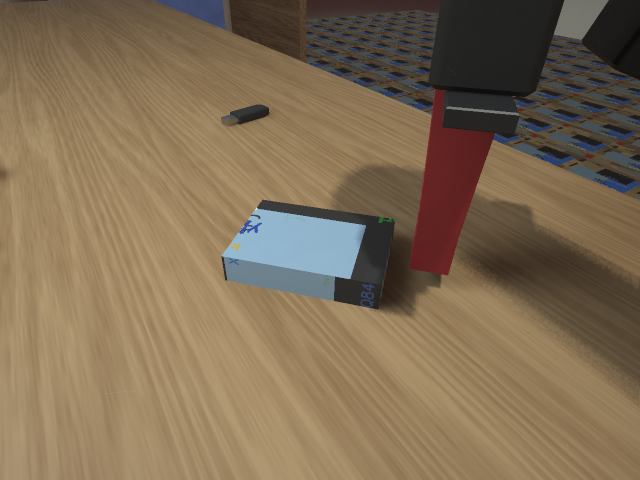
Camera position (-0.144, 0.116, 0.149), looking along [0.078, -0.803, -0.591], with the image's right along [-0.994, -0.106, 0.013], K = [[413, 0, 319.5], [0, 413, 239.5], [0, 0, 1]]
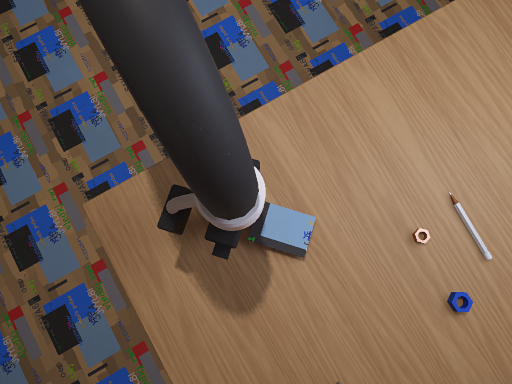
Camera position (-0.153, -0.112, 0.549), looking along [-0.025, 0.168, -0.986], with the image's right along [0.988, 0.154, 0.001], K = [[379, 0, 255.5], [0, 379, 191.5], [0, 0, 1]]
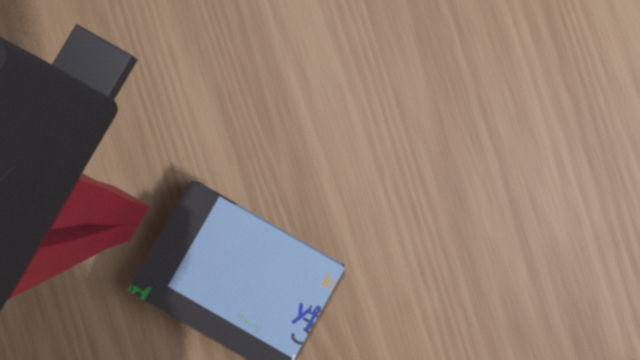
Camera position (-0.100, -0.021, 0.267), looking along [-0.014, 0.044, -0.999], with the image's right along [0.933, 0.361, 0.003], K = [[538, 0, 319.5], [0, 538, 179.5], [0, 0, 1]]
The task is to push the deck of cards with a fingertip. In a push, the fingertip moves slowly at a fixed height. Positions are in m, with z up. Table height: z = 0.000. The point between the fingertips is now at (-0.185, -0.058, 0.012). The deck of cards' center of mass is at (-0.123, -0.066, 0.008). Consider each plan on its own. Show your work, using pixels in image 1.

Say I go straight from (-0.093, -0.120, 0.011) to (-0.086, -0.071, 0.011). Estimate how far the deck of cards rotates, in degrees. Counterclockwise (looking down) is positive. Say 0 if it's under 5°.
Center of mass: (314, 248)
Path: (278, 193) to (249, 235)
Looking along the push, its line passes 0.038 m right of the center of mass.
Pushing on the right turns it counterclockwise.
Answer: 36

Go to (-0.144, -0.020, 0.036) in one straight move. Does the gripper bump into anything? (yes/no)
Path of the gripper's tip: (429, 260) to (350, 266)
Height above the table: 0.012 m to 0.036 m
Nothing is in the way.
Answer: no

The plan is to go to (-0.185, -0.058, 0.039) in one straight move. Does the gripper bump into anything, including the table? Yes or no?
Path of the gripper's tip: (429, 260) to (438, 217)
Height above the table: 0.012 m to 0.039 m
Nothing is in the way.
Answer: No
